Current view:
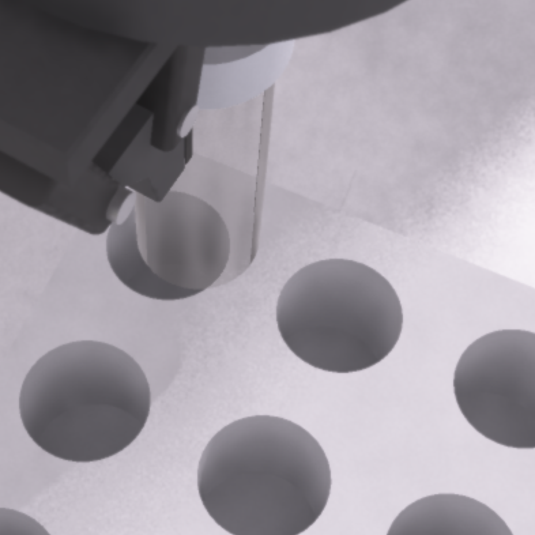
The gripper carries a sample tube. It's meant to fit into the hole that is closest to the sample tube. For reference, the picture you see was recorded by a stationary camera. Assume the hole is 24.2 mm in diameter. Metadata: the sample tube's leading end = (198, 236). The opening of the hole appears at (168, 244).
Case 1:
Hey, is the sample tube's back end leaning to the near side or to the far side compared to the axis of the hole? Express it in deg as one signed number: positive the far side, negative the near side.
0
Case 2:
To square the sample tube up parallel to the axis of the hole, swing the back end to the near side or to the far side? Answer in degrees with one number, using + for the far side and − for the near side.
0
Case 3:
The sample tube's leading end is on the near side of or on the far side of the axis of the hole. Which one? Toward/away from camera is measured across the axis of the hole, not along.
Near side
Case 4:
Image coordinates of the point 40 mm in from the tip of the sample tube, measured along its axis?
(200, 109)
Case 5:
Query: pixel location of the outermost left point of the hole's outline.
(106, 244)
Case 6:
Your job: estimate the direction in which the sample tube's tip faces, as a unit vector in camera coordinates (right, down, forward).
[-0.02, 0.45, 0.89]
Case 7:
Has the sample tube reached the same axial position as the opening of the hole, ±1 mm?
No
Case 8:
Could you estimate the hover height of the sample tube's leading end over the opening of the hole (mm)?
22.4 mm
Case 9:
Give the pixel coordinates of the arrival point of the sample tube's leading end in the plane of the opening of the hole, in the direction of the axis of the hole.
(197, 294)
